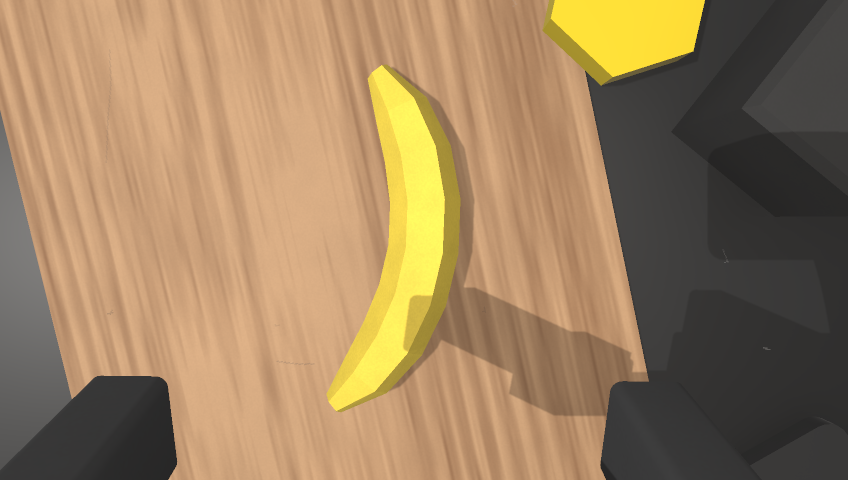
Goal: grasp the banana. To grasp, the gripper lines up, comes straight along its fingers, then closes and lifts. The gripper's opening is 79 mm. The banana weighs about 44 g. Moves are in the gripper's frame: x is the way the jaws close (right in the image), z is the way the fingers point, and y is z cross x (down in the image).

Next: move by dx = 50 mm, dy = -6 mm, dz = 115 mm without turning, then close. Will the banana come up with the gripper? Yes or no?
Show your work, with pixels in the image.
Open fingertips: [429, 225] and [639, 229]
Their height above the table: 11 mm
Way in: a finger hits the banana at [412, 263].
Answer: No

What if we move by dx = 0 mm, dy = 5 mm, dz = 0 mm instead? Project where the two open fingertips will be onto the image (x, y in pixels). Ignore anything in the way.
[176, 448] and [601, 452]
